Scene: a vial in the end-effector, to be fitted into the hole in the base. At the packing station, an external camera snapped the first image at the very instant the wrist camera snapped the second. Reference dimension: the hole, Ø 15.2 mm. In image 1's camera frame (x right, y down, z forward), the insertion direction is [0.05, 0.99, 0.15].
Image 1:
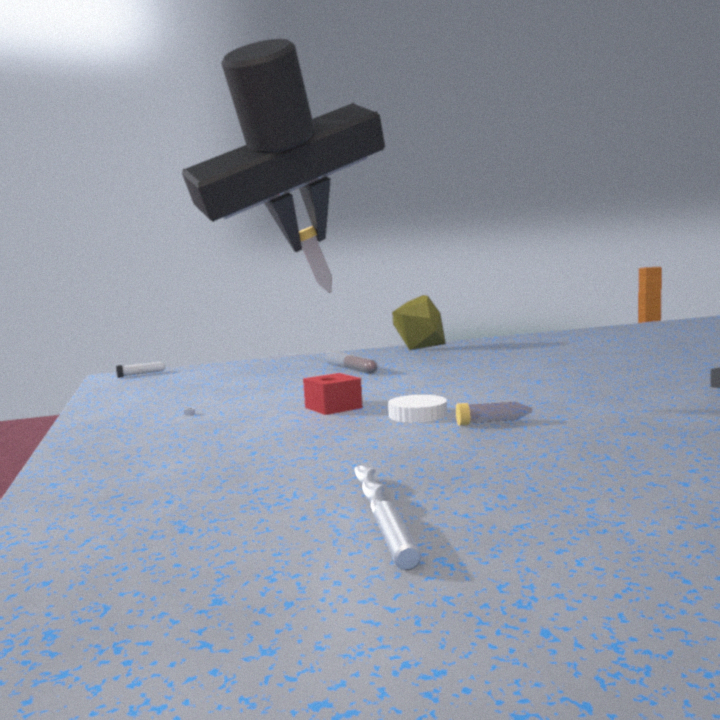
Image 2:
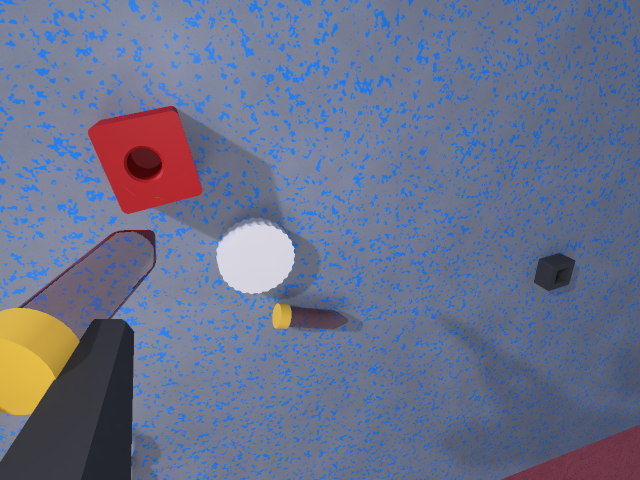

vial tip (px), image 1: (330, 292)
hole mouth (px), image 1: (329, 378)
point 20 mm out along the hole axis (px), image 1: (328, 356)
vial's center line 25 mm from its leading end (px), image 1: (318, 265)
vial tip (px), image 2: (149, 235)
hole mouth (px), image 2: (144, 164)
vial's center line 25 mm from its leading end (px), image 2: (106, 277)
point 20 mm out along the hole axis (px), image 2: (142, 175)
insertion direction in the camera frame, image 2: [-0.35, -0.39, 0.85]
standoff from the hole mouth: 76.3 mm
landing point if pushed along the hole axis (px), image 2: (155, 174)
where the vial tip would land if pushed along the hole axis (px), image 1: (335, 378)
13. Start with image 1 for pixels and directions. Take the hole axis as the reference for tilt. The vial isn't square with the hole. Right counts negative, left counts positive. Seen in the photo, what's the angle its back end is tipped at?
20°
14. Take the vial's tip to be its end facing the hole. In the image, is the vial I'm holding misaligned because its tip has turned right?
Yes
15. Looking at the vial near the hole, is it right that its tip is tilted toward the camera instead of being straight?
No
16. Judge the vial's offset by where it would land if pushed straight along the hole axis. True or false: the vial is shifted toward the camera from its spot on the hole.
True
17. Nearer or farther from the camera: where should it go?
farther
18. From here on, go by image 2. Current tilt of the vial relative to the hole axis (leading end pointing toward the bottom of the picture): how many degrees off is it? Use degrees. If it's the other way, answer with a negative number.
0
